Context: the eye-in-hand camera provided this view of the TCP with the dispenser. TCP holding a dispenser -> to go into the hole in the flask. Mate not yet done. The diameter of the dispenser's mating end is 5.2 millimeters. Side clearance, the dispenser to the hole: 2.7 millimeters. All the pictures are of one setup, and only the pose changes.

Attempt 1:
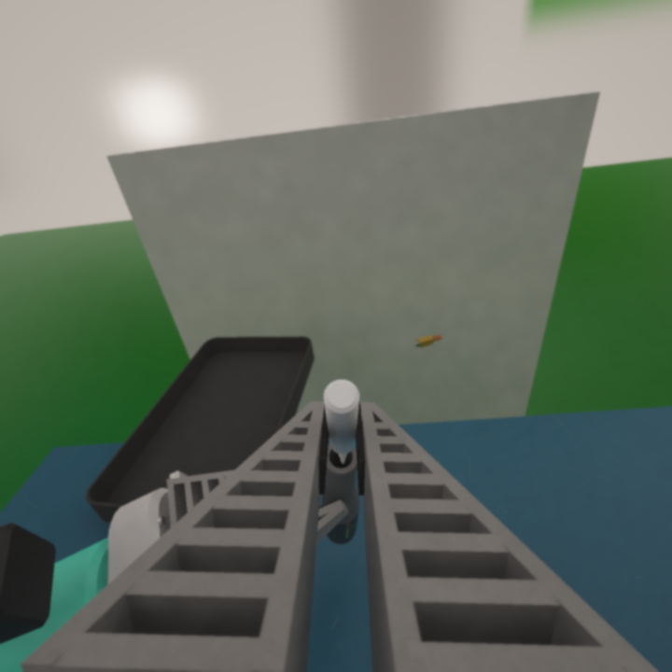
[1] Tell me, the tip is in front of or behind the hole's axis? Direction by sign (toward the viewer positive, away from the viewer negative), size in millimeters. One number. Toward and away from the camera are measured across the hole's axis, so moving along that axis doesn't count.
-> 4.7
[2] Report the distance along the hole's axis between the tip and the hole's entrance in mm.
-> 5.2 mm

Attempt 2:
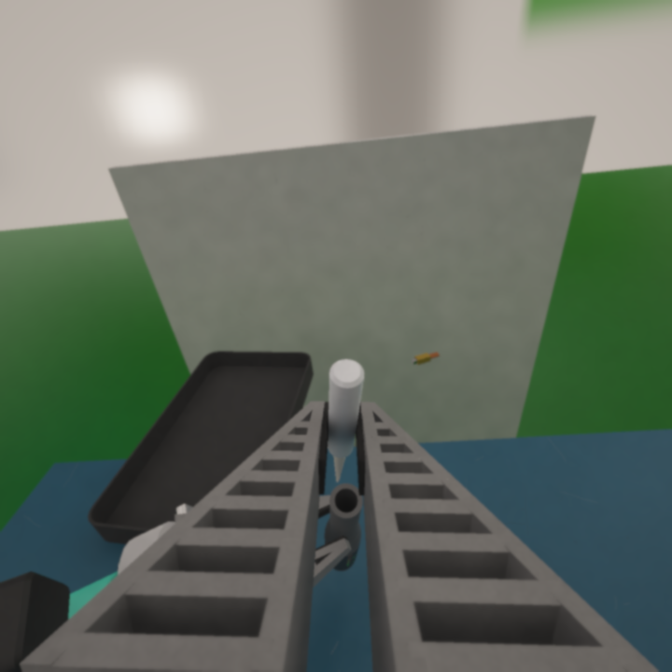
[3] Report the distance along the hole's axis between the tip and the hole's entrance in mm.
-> 25.1 mm

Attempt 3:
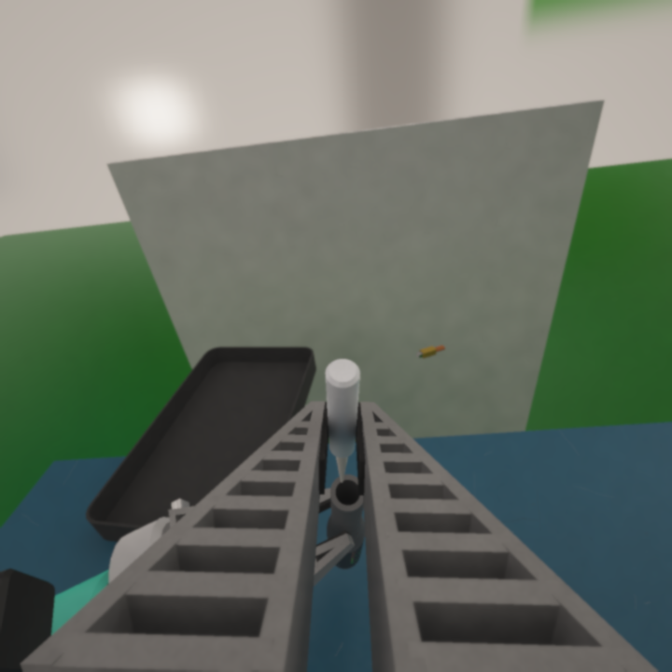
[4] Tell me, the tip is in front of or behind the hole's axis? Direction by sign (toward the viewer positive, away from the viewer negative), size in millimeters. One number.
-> -0.6
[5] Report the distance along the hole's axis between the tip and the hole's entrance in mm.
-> 11.6 mm

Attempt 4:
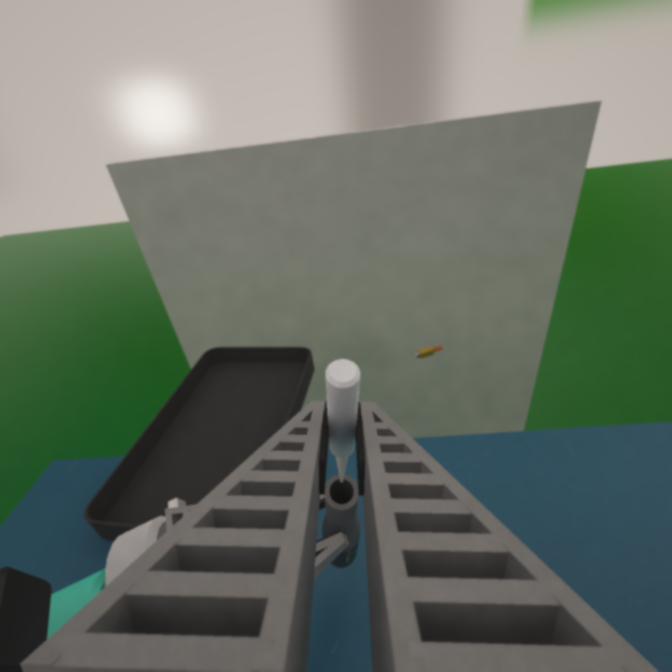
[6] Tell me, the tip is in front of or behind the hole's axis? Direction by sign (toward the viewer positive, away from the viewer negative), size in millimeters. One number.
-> 0.0
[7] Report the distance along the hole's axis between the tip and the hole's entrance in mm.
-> 12.9 mm

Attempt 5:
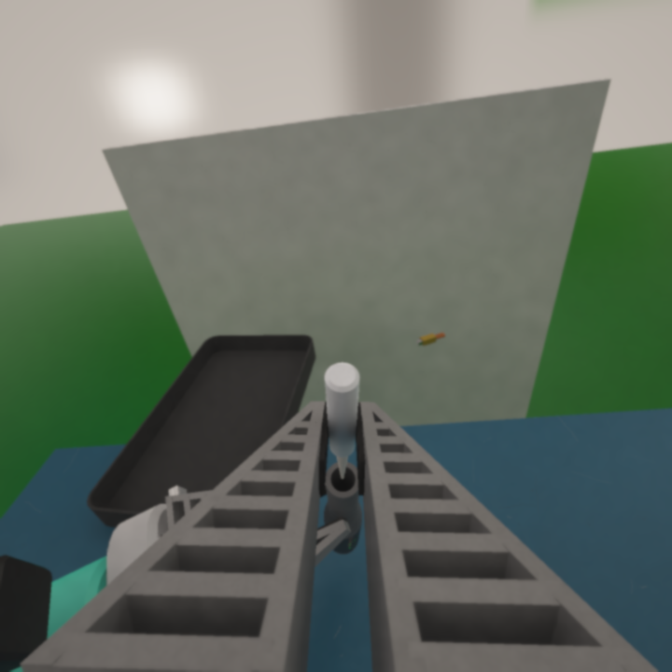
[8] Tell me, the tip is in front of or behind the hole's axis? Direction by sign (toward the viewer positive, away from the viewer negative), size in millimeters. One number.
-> 1.6
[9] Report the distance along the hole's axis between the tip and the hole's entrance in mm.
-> 6.9 mm

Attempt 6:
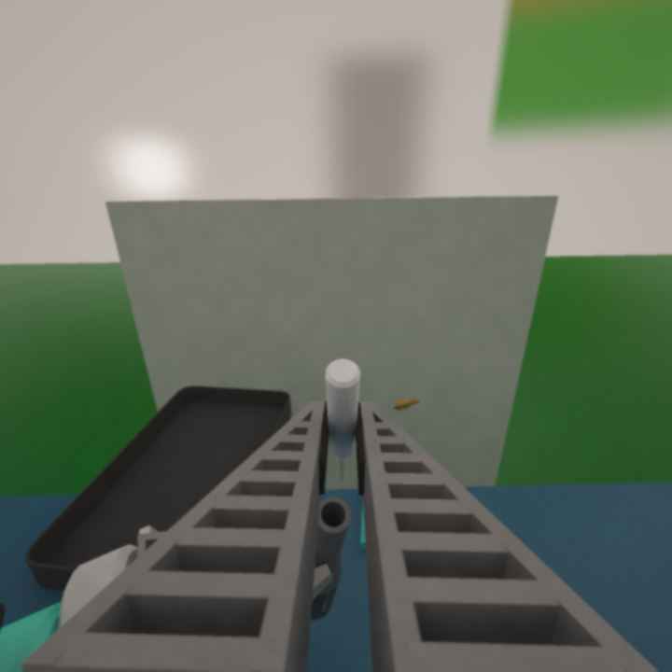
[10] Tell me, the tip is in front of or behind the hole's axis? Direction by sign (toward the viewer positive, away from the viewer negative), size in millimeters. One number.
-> -5.3
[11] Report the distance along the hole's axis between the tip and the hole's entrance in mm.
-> 18.9 mm

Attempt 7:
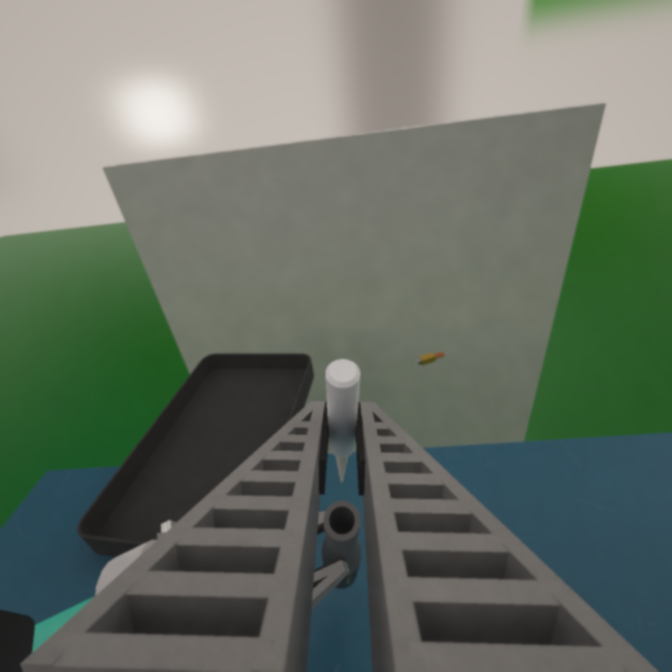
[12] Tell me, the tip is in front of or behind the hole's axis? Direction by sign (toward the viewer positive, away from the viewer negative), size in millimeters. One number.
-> -11.7
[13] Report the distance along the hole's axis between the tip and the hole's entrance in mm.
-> Hard to tell from nearly end-on: roughly 1 to 19 mm. A side view would settle it.

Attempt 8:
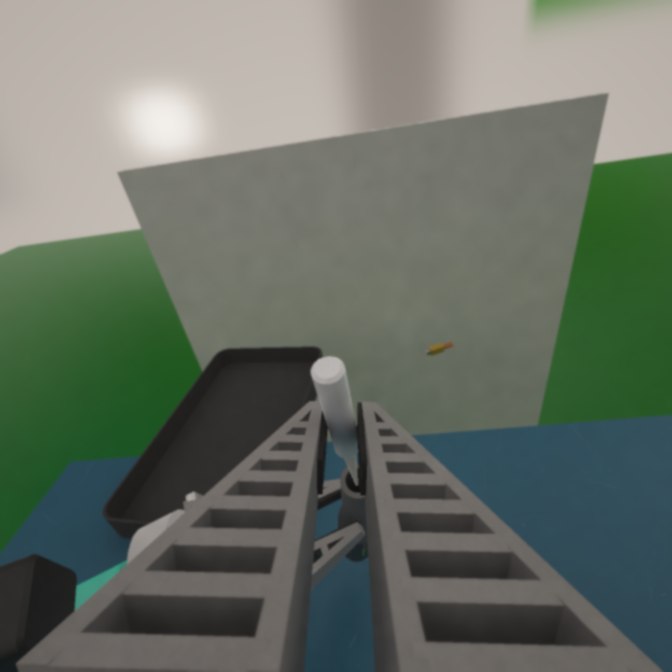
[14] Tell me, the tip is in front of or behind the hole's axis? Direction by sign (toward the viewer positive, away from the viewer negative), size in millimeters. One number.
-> 5.8
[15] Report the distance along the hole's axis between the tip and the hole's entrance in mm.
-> 11.9 mm
